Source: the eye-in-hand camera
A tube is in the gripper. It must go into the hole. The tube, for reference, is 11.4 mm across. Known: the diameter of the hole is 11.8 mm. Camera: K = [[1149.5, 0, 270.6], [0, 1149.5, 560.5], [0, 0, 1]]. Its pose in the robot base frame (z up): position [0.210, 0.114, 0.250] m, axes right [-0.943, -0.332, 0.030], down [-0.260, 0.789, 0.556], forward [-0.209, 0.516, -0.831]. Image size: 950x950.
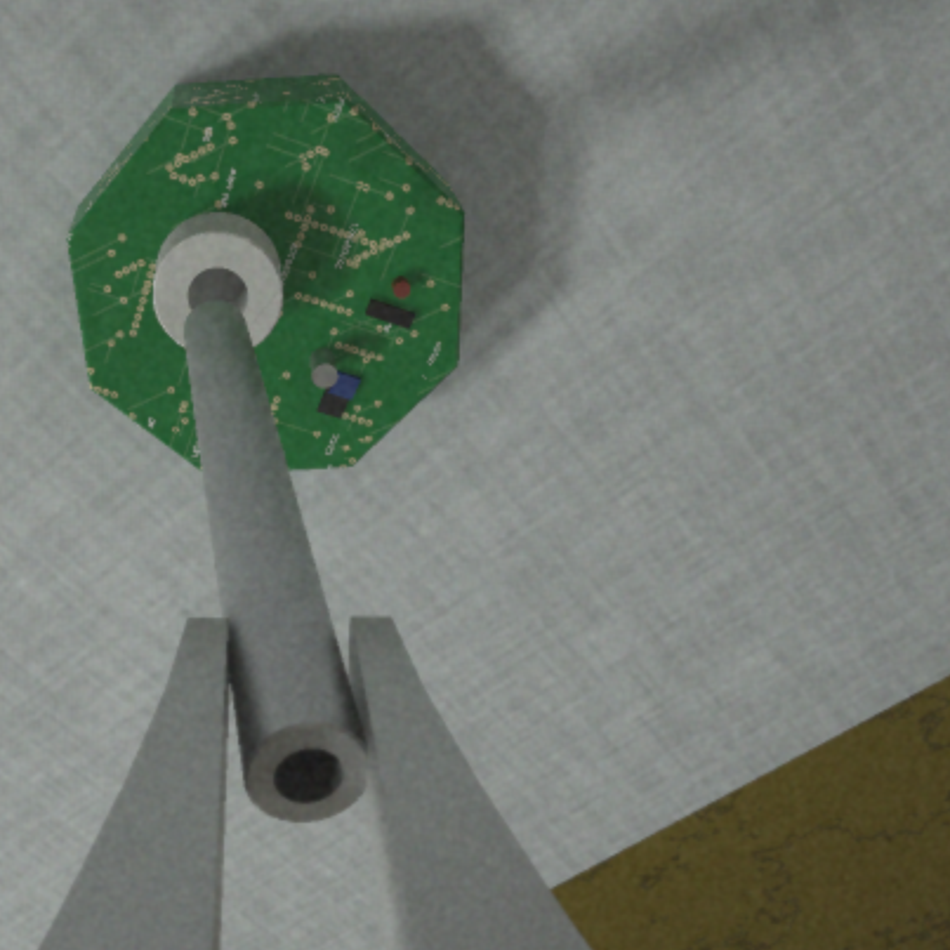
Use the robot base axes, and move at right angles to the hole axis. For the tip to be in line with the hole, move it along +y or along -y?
+y
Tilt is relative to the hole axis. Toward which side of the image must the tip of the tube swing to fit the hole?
Right
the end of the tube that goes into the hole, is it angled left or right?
left
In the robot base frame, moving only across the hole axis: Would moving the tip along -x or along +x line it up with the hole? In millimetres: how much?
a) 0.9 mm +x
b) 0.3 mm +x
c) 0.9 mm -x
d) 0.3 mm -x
c
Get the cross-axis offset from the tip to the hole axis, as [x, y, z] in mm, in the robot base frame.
[-0.9, 2.0, 0.0]
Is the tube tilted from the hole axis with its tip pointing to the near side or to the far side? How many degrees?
4.1 deg to the far side
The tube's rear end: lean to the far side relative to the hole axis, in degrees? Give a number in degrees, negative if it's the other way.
-4.1
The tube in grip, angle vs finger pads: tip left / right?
left
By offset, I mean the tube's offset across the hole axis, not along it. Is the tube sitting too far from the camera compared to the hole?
No
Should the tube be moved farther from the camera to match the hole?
Yes
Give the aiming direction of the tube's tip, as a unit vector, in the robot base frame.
[0.05, 0.09, -0.99]
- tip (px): [215, 331]
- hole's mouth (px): [218, 297]
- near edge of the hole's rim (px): [218, 267]
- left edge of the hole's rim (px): [187, 295]
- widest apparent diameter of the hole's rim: 61 px
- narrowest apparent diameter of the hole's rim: 58 px
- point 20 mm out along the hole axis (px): [217, 337]
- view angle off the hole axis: 20.9 deg
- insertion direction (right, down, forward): [-0.03, -0.56, 0.83]
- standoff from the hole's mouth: 22.5 mm
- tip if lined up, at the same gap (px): [217, 343]
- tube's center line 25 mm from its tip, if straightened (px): [214, 392]
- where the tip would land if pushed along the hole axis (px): [216, 286]
